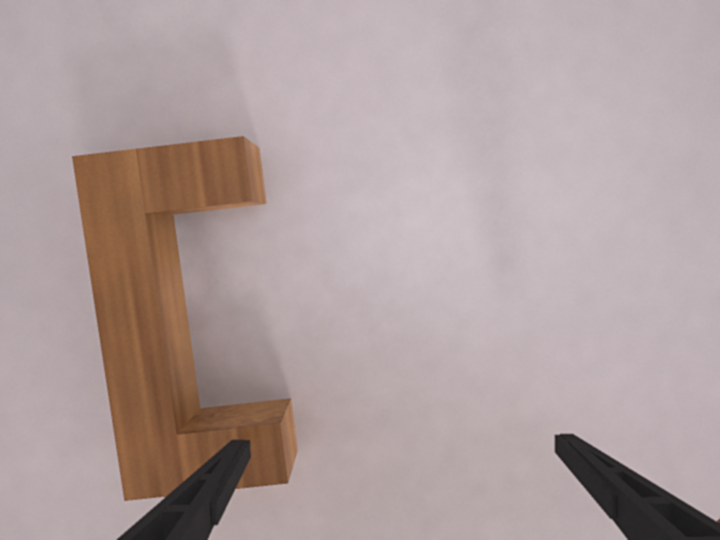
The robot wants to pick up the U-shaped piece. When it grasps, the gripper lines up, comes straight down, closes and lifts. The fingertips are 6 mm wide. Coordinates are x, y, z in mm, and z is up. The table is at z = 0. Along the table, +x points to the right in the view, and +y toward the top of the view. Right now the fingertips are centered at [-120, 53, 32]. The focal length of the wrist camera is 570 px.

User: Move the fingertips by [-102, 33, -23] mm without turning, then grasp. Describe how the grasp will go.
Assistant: It's held firmly, and lifts cleanly.
